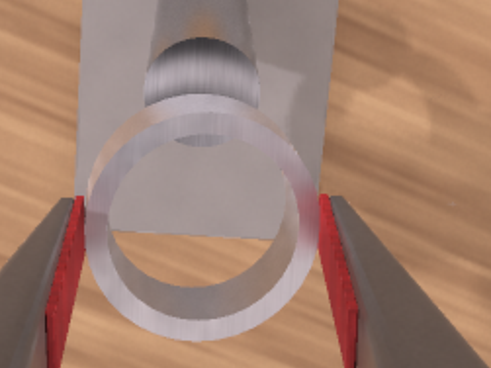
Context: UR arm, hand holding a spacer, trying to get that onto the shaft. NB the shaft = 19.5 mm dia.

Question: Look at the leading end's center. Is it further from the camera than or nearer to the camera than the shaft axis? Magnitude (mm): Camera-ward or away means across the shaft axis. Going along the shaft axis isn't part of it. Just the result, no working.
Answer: Further, 18 mm

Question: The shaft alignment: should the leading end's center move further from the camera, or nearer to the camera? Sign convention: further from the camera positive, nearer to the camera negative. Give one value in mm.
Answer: -18

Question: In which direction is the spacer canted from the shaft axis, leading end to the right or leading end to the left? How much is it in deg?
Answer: Left, 6°

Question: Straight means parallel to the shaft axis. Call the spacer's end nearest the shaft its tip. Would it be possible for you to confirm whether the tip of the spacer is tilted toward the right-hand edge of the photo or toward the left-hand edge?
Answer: It is tilted toward the left-hand edge.

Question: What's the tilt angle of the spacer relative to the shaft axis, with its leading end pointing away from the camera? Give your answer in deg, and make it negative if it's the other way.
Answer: 7

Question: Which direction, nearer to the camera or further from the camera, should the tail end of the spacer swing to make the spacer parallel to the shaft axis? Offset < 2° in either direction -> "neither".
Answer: Further

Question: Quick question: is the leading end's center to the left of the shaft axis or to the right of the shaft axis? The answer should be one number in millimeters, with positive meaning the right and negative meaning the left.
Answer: -1

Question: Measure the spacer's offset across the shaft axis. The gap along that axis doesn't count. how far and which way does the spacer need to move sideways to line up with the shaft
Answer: 1 mm right
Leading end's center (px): (197, 201)
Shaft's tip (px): (202, 93)
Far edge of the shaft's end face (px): (201, 147)
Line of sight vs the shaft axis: 22°
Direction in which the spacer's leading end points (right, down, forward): [-0.12, -0.11, 0.99]
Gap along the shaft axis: 3 mm
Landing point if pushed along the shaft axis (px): (197, 192)
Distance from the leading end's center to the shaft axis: 18 mm
